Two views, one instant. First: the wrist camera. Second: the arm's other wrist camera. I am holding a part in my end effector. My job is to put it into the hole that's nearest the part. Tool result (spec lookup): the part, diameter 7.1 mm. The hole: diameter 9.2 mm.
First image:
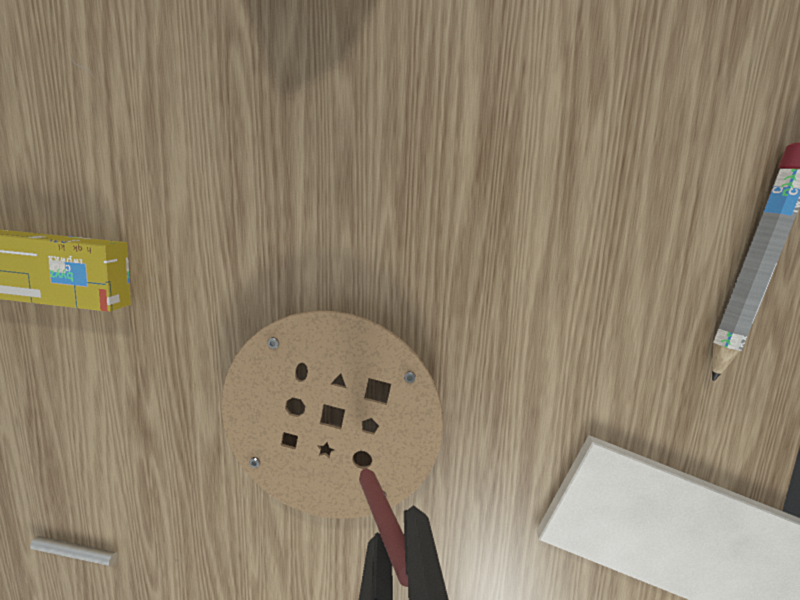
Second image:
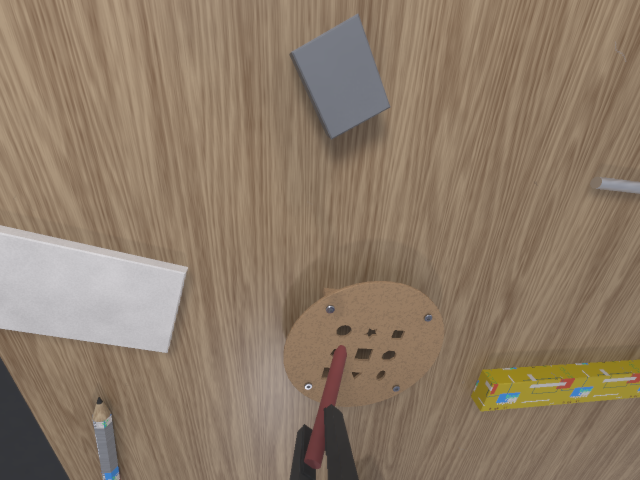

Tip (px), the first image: (365, 473)
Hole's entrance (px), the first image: (362, 459)
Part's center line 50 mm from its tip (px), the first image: (399, 551)
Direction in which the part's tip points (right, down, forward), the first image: [-0.29, -0.13, 0.95]
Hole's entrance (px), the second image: (344, 331)
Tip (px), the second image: (342, 347)
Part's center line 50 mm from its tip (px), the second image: (319, 438)
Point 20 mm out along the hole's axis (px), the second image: (352, 357)
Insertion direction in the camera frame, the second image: [-0.15, -0.47, 0.87]
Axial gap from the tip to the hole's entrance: 11 mm
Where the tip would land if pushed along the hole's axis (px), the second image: (338, 333)
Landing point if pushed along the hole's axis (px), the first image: (369, 457)

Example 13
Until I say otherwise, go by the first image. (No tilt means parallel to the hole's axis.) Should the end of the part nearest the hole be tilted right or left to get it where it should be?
right

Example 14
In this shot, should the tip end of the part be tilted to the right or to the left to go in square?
It should be tilted to the right.

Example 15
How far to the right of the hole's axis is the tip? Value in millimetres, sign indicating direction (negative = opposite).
+3

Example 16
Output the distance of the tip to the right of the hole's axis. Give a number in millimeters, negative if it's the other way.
+3

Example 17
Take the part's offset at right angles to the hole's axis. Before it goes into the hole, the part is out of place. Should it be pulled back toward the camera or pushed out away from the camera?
Pushed out

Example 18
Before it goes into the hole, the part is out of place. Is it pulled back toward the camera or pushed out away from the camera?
Pulled back

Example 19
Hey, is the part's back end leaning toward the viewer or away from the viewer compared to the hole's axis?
Toward
